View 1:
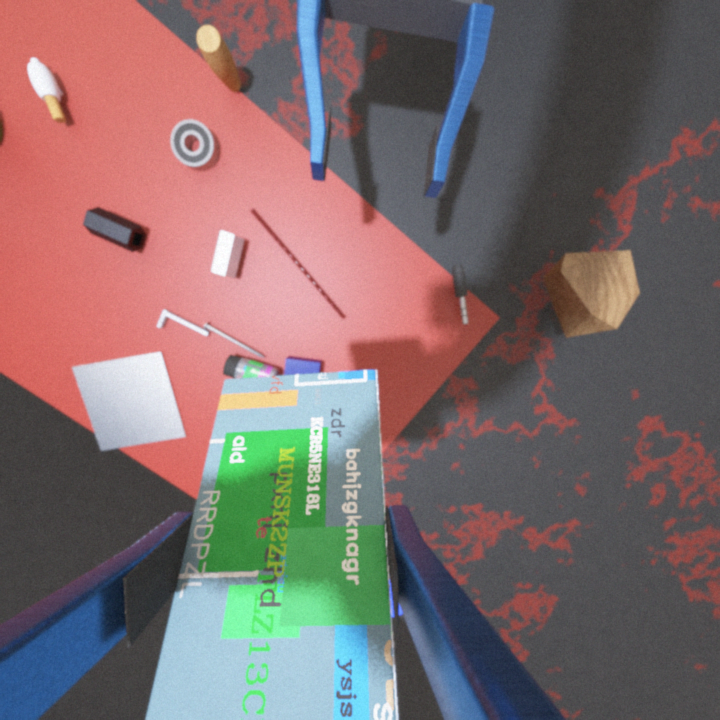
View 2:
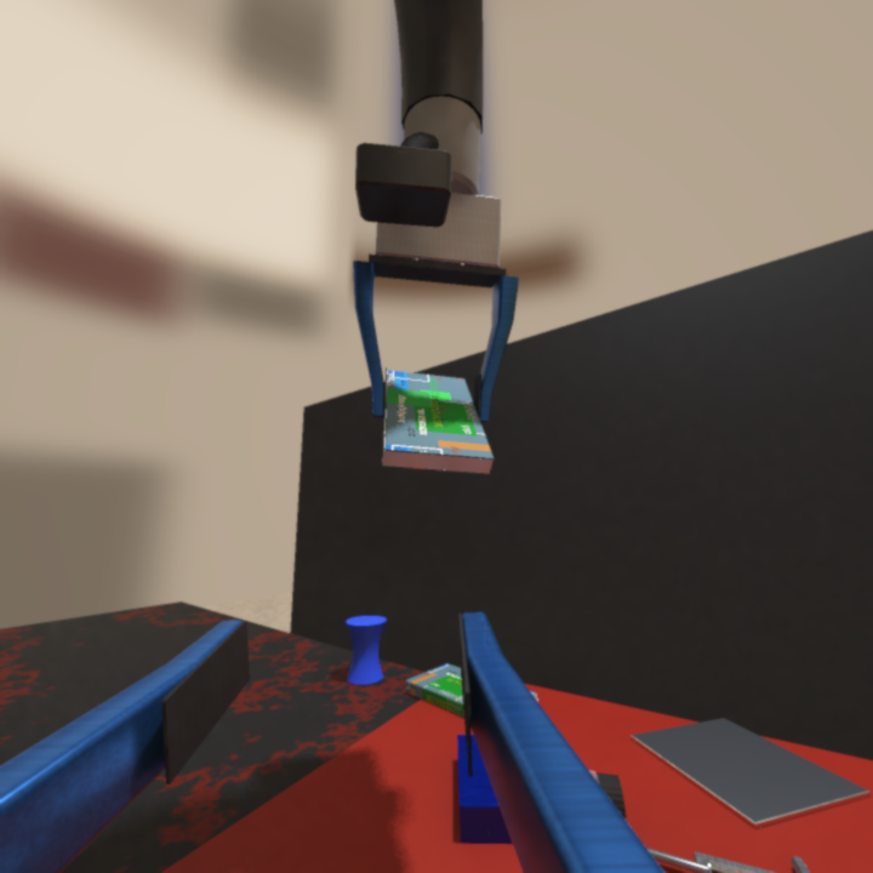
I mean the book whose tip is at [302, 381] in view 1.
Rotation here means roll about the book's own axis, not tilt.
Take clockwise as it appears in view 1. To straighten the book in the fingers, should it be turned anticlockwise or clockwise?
clockwise
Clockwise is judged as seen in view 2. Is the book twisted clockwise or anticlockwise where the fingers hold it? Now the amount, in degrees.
3° clockwise
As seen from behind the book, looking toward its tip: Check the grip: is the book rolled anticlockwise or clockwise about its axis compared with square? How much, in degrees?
3° anticlockwise
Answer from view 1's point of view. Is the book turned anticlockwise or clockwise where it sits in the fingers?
anticlockwise
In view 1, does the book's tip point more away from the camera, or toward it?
away
